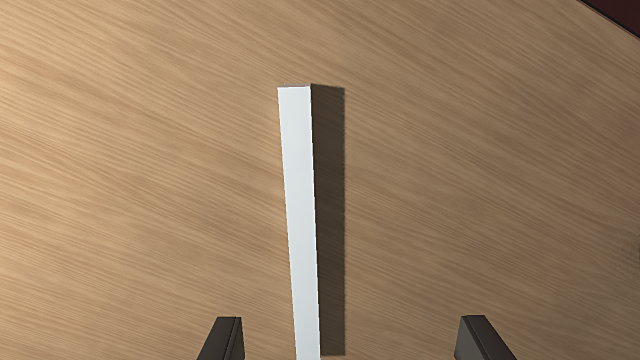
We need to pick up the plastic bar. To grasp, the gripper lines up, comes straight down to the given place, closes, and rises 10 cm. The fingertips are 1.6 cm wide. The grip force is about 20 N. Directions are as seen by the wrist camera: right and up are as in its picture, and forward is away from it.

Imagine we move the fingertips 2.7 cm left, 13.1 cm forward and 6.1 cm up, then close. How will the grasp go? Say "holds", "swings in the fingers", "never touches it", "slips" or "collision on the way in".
never touches it

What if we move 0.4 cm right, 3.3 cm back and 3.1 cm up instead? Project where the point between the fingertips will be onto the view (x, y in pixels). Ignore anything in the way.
(384, 258)
